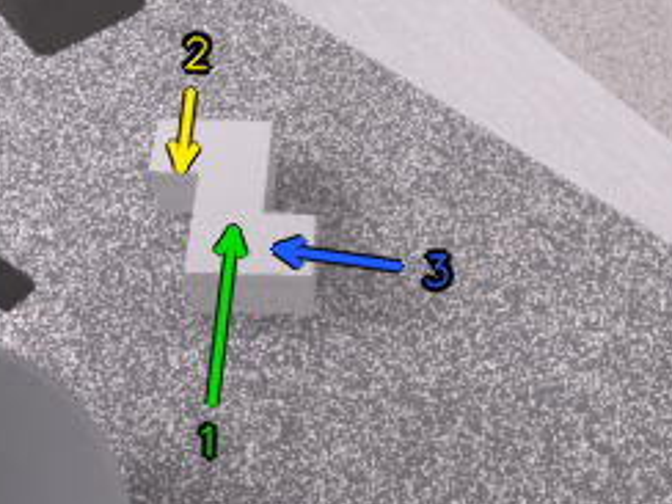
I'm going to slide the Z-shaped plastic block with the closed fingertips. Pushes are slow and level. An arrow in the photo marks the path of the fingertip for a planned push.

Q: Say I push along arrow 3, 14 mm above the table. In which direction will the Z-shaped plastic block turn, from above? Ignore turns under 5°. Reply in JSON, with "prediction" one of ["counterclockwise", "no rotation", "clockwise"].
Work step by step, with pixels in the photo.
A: The push goes from (398, 266) to (277, 249).
In the photo, it goes mostly left.
The center of mass is at (233, 213).
The push's line passes below the center of mass.
Pushing left, below the center of mass, turns it clockwise.
Answer: {"prediction": "clockwise"}
